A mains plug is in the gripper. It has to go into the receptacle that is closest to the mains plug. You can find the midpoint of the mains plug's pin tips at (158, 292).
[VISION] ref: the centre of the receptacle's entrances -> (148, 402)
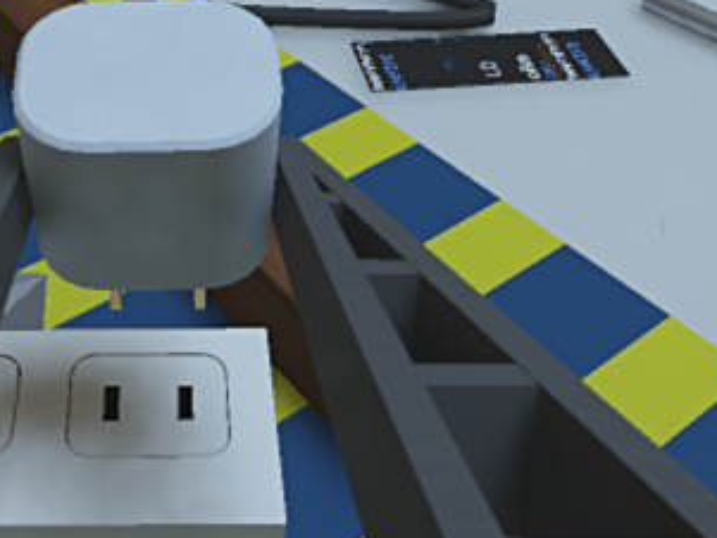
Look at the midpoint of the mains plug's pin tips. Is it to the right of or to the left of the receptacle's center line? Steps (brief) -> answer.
Tip at (158, 292), receptacle at (148, 402)
Gap along the axis ≈ 28.7 mm
Pushed straight in, it lands at (159, 409)
Its miss has a component of 10.7 px right
Scale that way ≈ 5.82 px/mm
Offset = 10.7 / 5.82 = 1.8 mm
Answer: Right

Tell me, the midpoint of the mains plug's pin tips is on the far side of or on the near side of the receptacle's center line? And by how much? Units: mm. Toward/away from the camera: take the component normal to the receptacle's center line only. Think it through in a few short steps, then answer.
Tip at (158, 292), receptacle at (148, 402)
Gap along the axis ≈ 28.7 mm
Pushed straight in, it lands at (159, 409)
Its miss has a component of 6.7 px to the near side
Scale that way ≈ 4.71 px/mm
Offset = 6.7 / 4.71 = 1.4 mm
Answer: Near side, 1.4 mm

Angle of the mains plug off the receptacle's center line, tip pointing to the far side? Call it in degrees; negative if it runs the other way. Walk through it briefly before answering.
If it were straight, the mains plug would be seen about 44° from end-on
It's seen about 34° from end-on
Its tail end leans 44 - 34 = 10° to the near side, so its tip points to the far side
Answer: 10

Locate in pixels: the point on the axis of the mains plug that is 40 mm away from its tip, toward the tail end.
(149, 111)

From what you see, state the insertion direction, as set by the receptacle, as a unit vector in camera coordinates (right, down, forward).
[0.00, 0.77, 0.64]

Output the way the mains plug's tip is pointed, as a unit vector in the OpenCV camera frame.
[0.02, 0.66, 0.75]
